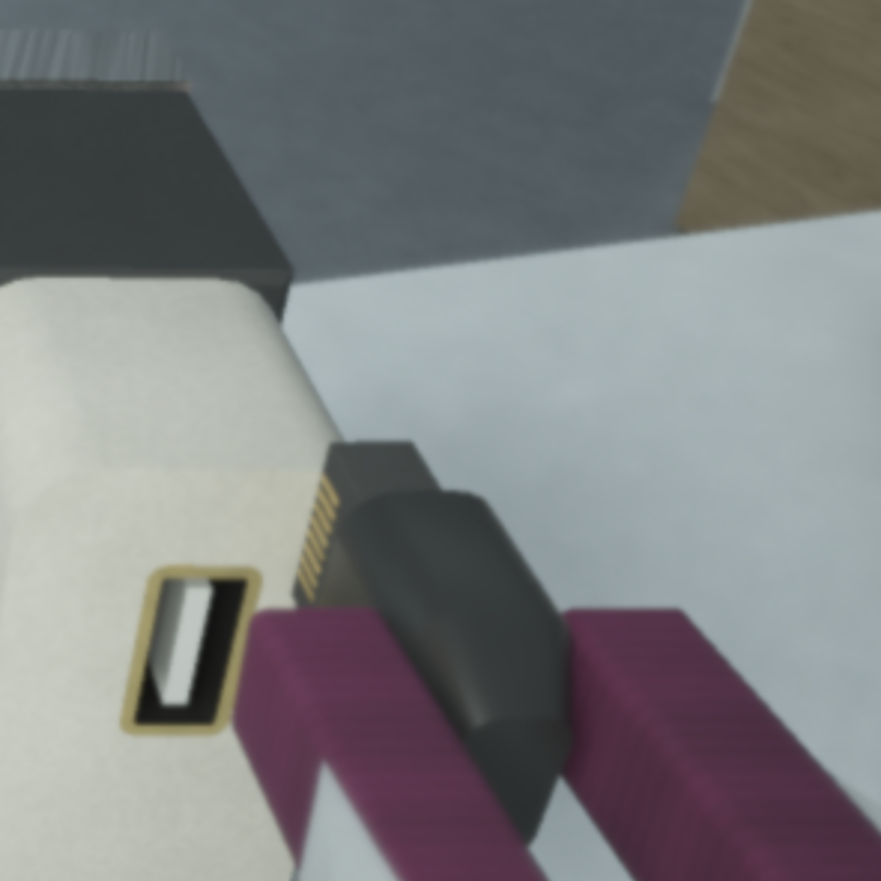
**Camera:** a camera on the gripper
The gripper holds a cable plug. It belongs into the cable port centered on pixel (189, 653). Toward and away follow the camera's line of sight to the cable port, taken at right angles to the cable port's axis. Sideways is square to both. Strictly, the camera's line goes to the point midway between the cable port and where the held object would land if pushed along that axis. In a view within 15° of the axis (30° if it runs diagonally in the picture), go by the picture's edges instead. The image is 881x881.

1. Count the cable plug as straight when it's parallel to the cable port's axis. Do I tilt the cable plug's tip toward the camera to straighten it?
No.
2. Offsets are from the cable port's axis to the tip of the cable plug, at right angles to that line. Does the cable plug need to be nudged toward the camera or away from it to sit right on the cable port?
Away from it
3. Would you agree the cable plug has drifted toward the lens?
Yes
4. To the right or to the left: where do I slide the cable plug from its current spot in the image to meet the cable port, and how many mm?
To the left, 14.4 mm
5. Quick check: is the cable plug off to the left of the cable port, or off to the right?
It's off to the right.
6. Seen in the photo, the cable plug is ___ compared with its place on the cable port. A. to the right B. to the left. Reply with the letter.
A
